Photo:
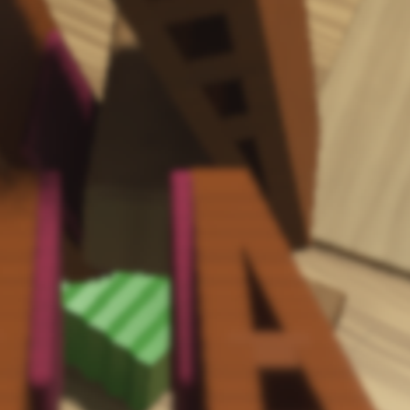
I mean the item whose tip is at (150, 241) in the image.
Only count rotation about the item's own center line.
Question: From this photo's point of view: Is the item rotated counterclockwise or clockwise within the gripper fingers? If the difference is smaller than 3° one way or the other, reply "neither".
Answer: clockwise

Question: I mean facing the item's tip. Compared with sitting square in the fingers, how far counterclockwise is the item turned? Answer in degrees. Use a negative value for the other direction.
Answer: -25.7

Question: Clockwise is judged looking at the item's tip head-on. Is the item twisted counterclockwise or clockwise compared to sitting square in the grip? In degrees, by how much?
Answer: clockwise, 25.7°
